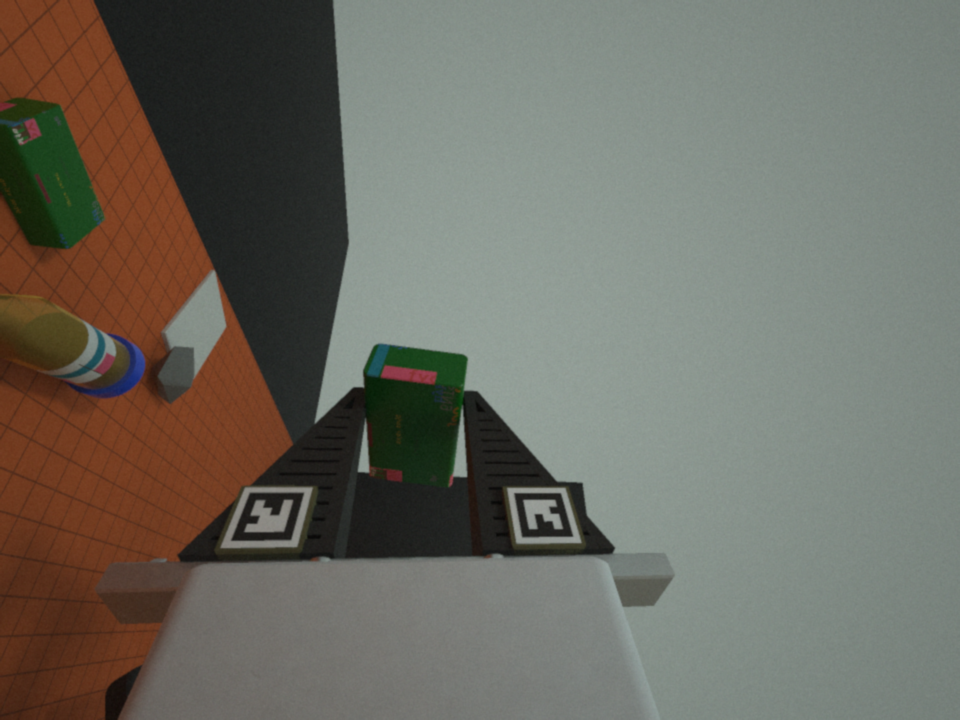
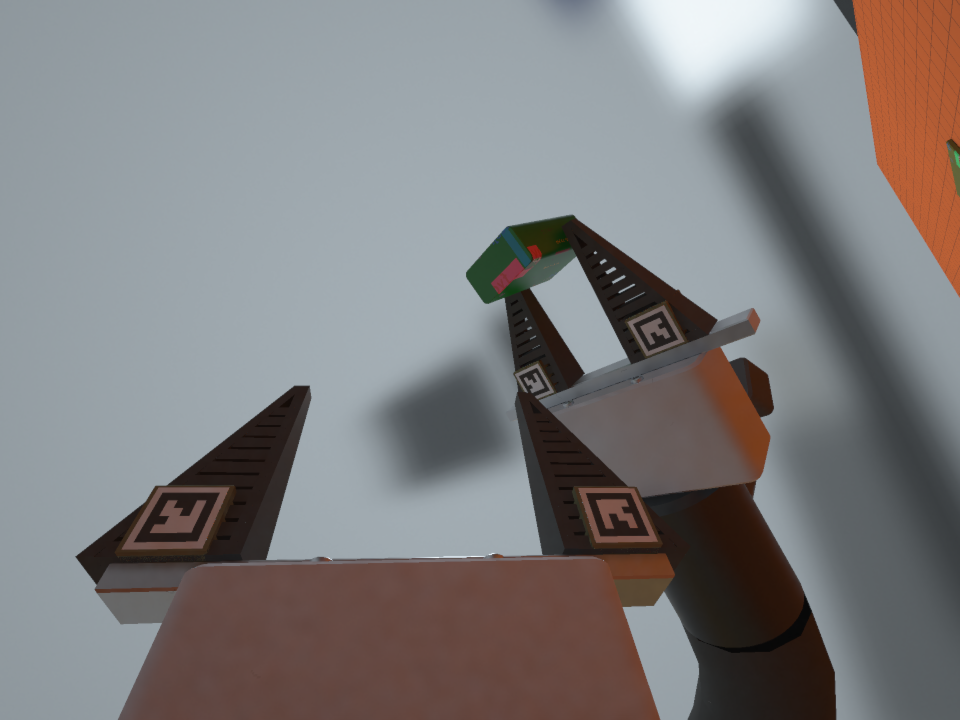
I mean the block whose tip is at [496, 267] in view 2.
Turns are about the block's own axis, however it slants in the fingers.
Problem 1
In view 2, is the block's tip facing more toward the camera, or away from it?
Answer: Toward
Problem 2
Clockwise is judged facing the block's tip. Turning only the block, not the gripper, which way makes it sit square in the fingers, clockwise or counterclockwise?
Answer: Clockwise
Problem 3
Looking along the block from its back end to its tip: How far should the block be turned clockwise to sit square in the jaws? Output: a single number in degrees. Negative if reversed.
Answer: -9
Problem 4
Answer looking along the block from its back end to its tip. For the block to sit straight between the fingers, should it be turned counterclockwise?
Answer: Yes
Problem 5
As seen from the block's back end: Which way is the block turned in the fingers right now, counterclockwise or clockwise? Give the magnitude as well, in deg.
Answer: Clockwise, 9 degrees
